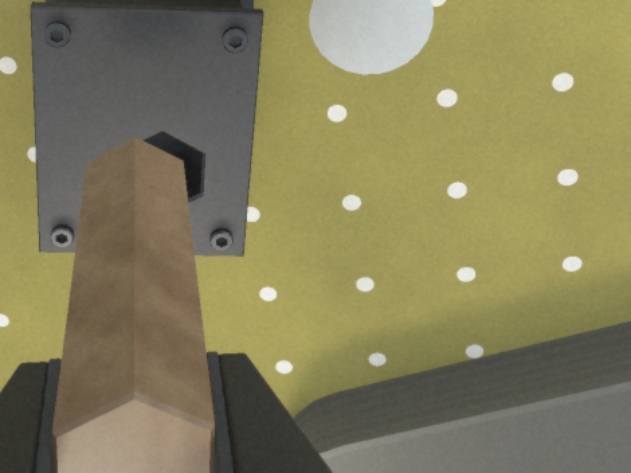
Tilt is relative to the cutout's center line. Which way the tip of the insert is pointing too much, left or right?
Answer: It points too much to the left.

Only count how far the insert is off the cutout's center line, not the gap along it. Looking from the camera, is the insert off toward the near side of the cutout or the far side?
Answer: Near side

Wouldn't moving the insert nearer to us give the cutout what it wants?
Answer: No

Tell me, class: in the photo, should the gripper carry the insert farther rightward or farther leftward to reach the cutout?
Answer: It should carry it farther rightward.

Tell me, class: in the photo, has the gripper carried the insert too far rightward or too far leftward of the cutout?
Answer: It has carried it too far leftward.

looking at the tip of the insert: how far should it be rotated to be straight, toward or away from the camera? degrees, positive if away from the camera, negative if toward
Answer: -2.9°

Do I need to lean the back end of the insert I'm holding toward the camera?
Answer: No.

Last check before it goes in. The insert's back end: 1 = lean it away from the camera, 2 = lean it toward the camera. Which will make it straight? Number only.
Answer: 1
